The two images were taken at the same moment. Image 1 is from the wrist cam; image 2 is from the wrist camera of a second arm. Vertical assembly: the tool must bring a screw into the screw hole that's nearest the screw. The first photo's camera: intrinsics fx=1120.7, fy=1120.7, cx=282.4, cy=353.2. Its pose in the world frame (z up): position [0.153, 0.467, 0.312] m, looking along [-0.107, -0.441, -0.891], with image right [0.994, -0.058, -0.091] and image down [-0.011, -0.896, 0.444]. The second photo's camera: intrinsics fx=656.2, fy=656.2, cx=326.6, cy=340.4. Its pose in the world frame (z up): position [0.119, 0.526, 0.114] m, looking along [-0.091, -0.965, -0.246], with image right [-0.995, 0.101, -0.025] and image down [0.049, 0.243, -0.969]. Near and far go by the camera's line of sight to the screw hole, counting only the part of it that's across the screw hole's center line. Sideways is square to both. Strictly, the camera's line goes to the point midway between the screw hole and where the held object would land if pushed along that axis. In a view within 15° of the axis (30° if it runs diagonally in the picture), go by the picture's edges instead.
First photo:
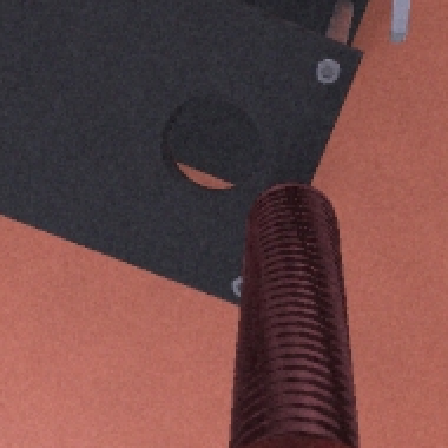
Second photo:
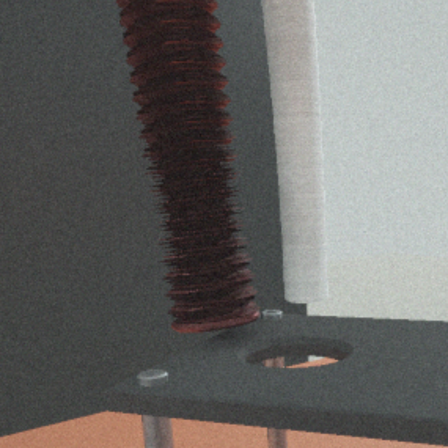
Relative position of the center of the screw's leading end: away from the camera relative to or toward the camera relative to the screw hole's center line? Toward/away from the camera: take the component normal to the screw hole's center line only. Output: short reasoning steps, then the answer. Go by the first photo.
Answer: The first photo: tip at (292, 222), screw hole at (213, 148)
The second photo: tip at (216, 323), screw hole at (295, 350)
Let g be the gap along the axis, d the offset away from the first photo's camera, and s the offset to the right in the first photo
s ≈ 21.4 mm
In the first photo it looks 6.0 mm out along the axis: 0.31 g + 0.94 d - 0.13 s = 6.0
In the second photo it looks 6.6 mm out along the axis: 0.97 g + 0.24 d + 0.09 s = 6.6
Solving: g = 2.7 mm, d = 8.4 mm
Answer: away
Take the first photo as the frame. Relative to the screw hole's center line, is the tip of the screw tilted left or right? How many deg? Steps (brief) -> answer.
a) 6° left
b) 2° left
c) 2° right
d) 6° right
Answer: Tip at (292, 222)
50 mm back along its center line: (293, 329)
If it were straight, that would be at (268, 318)
The difference has a component of 26.8 px right
At about 5.62 px/mm, that's 26.8 / 5.62 = 4.8 mm
Its back end leans asin(4.8 / 50) = 6° that way, so its tip points left
Answer: a
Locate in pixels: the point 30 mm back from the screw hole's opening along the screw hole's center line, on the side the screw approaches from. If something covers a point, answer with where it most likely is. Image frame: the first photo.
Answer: (190, 192)
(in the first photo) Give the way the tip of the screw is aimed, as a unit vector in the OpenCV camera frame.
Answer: [0.00, -0.48, 0.88]
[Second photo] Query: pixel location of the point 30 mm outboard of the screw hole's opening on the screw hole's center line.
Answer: (289, 195)
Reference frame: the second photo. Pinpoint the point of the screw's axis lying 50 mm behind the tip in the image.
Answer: (179, 81)
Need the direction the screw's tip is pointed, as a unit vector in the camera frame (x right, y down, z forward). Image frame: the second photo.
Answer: [0.11, 0.97, 0.21]
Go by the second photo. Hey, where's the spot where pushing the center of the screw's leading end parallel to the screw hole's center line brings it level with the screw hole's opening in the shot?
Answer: (217, 335)
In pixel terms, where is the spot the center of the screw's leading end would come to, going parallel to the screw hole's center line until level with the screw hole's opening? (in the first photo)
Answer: (293, 218)
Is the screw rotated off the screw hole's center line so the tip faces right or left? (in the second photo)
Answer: right
